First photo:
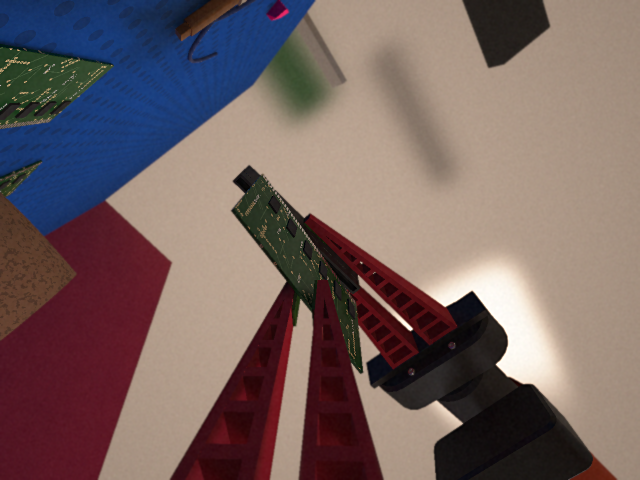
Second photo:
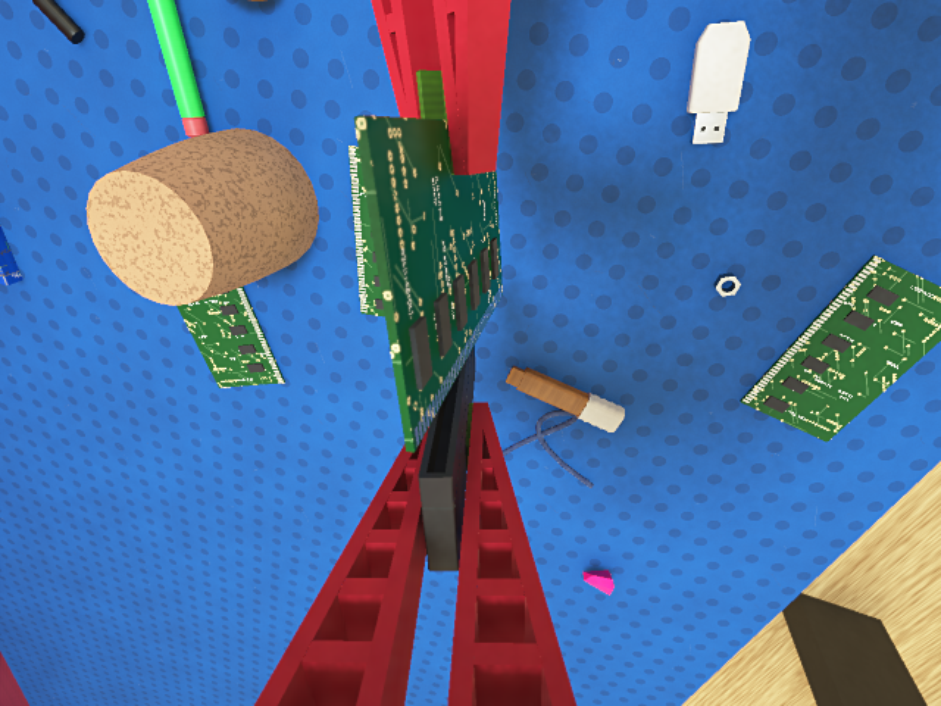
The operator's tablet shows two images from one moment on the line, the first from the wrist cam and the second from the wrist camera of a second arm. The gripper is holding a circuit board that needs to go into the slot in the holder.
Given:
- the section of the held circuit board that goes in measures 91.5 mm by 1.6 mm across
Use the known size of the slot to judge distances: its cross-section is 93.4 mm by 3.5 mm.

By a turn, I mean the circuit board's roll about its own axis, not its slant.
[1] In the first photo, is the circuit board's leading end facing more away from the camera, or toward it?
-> Away

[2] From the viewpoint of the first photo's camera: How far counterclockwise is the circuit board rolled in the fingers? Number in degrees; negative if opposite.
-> 31

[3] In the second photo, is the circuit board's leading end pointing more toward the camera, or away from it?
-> Away
